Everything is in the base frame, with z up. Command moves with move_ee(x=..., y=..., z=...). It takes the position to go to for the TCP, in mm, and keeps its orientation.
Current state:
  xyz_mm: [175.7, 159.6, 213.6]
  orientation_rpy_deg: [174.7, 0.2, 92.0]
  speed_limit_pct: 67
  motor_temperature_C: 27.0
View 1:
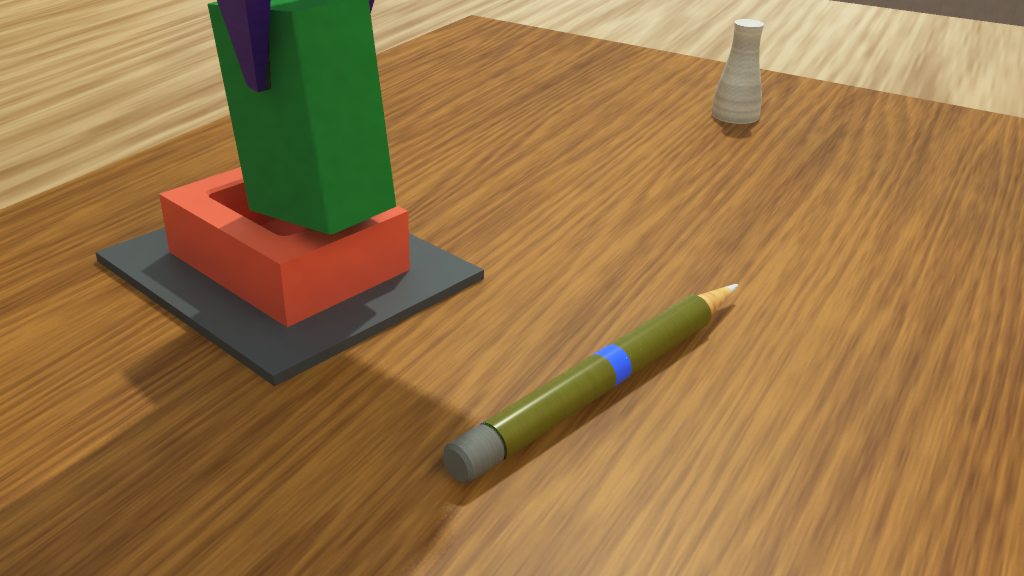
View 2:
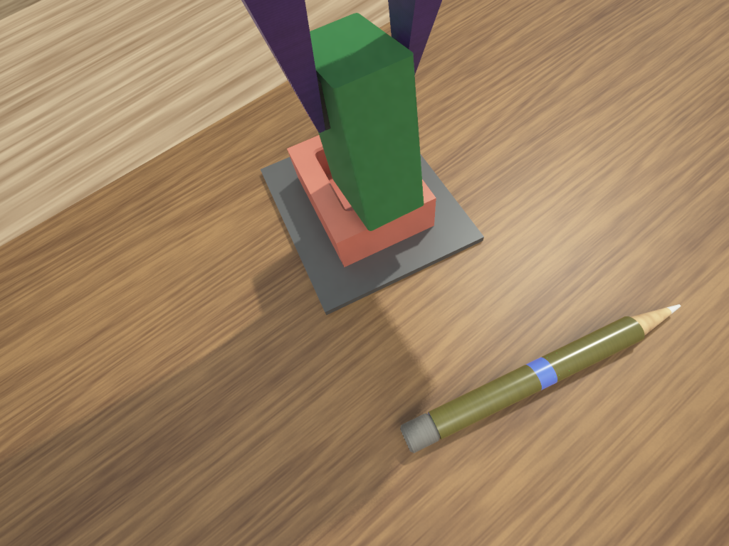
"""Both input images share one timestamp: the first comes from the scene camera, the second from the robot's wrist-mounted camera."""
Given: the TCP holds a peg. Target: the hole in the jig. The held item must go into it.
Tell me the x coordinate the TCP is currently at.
175.7
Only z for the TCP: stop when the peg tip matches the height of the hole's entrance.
move_ee(x=175.7, y=159.6, z=209.8)
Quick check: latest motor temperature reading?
27.0 C
